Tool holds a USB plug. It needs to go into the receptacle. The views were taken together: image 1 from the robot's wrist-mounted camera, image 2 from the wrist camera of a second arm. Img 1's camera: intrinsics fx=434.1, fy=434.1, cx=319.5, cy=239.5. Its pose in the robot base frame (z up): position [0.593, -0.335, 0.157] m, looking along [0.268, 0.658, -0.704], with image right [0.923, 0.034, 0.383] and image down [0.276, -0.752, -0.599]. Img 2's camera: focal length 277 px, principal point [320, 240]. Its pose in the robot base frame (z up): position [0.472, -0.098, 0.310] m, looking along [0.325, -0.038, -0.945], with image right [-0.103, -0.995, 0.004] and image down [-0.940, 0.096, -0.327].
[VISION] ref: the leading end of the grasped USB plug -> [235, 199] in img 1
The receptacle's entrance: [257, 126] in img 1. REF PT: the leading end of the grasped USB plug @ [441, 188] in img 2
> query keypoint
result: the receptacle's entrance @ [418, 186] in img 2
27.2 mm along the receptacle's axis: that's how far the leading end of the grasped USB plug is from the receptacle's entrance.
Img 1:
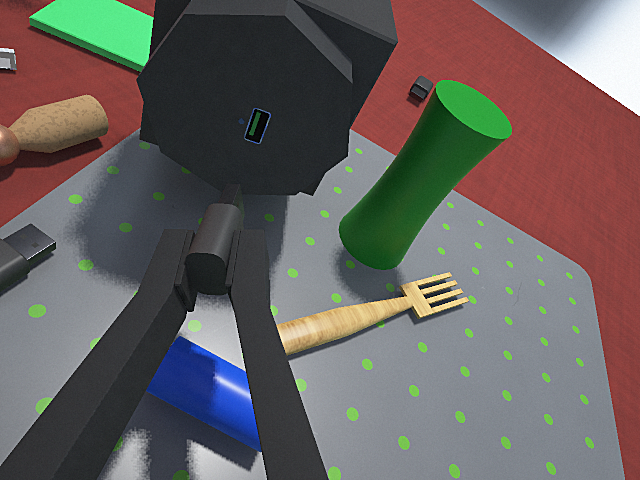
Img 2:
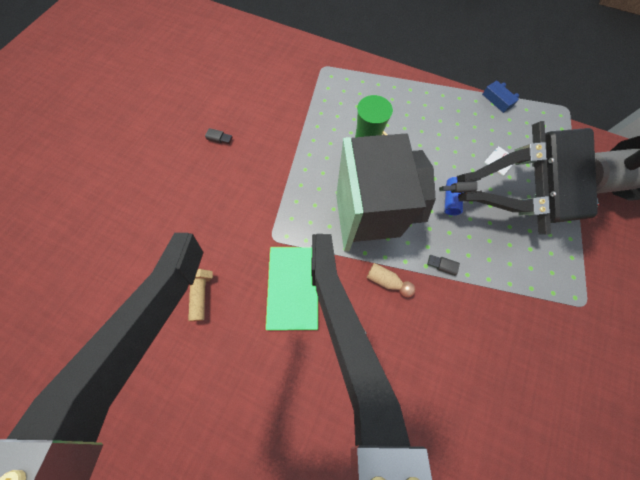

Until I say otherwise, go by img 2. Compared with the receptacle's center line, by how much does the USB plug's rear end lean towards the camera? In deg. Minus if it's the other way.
+7
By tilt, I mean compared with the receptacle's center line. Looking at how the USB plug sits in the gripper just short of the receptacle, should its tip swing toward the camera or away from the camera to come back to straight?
Its tip should swing 7° toward the camera.
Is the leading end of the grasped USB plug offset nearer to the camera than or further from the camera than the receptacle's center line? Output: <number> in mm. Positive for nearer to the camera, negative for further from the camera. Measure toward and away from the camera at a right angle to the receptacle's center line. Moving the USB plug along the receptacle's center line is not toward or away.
-7.8
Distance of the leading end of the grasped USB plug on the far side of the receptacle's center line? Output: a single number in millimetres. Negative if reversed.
+7.8
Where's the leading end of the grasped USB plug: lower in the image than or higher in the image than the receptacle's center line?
lower
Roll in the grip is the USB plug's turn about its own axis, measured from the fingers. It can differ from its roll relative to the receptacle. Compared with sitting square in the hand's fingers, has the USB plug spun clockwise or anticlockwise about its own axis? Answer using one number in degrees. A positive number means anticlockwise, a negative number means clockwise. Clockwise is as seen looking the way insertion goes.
0
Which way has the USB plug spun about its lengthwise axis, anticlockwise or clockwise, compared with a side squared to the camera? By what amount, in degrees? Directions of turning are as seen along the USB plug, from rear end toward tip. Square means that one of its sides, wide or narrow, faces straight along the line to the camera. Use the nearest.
Hard to tell from this view: somewhere between 25 deg clockwise and 15 deg anticlockwise. I'd look again from closer, or from another side.
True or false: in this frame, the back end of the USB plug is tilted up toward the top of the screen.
False
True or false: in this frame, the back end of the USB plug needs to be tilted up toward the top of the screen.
True
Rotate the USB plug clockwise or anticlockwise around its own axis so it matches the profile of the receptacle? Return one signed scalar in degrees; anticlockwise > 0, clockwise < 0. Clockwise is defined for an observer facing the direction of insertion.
-23
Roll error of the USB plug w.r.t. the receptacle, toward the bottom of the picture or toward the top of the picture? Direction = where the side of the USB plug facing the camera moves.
down
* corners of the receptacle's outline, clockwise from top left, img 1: [254, 108], [270, 114], [259, 143], [244, 138]
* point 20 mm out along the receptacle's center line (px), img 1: [248, 164]
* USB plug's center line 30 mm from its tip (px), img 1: [210, 268]
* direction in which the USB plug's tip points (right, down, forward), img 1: [0.07, -0.66, 0.74]
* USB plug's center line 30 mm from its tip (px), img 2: [471, 186]
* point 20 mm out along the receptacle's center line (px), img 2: [437, 184]
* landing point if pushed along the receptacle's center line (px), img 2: [415, 191]
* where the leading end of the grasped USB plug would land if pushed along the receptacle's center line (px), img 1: [248, 146]
